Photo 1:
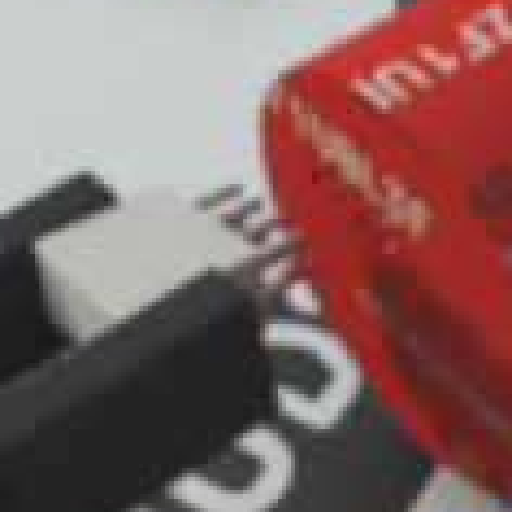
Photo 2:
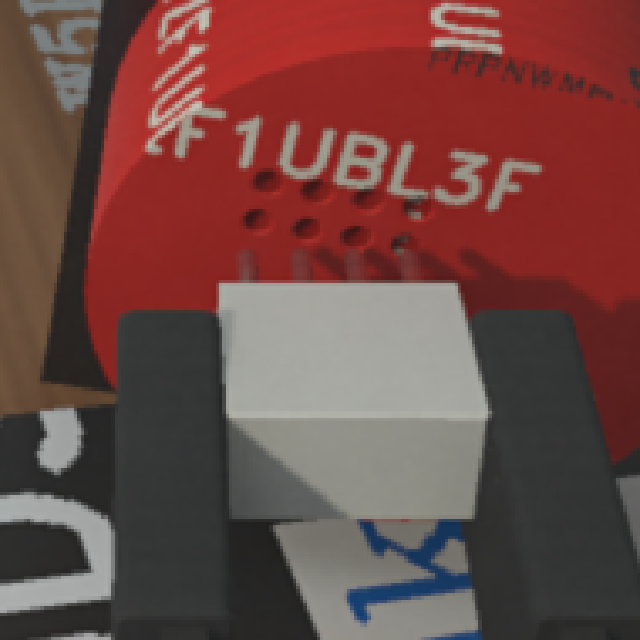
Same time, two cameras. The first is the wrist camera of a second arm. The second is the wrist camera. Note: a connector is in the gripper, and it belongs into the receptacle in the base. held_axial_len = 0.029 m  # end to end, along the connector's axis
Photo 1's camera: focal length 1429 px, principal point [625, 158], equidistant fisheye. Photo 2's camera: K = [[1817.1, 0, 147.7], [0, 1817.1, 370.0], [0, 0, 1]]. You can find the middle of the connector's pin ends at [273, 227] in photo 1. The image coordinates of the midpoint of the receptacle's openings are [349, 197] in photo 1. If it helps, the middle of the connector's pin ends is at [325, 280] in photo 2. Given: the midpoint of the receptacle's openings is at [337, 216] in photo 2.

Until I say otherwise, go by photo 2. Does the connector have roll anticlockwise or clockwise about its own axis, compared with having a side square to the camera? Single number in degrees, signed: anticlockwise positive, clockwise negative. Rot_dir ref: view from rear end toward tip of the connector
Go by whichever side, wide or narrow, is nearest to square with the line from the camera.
-10.5
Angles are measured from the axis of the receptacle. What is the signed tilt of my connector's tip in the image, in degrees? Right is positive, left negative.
-4.8°
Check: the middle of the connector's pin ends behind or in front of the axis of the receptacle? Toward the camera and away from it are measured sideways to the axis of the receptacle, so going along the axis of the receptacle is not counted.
In front
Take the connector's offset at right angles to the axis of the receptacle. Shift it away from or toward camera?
Away
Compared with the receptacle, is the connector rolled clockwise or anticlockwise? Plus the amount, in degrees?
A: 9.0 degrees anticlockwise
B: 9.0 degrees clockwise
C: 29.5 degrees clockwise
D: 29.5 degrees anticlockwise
A
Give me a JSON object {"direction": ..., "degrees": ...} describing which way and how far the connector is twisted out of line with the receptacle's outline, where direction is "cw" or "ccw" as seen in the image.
{"direction": "ccw", "degrees": 9.0}
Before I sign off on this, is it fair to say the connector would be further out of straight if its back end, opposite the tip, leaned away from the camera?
No
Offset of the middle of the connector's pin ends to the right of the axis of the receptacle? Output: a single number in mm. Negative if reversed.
-1.1
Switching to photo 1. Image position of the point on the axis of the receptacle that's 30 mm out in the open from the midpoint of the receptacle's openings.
[158, 312]
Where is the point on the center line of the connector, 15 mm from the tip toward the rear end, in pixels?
[177, 273]
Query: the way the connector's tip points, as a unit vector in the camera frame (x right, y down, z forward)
[0.67, -0.35, 0.66]
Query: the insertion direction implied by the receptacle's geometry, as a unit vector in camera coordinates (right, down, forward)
[0.72, -0.46, 0.52]
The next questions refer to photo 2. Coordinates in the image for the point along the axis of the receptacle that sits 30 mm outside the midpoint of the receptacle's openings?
[336, 433]
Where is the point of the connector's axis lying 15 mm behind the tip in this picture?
[339, 371]
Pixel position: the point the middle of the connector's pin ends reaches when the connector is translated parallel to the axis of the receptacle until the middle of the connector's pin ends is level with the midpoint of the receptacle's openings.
[326, 205]
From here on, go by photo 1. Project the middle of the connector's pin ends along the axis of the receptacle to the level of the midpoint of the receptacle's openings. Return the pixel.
[343, 185]
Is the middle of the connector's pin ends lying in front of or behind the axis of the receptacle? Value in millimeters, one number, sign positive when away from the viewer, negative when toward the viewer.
0.1
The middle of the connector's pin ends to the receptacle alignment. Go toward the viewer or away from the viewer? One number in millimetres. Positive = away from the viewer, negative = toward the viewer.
-0.1
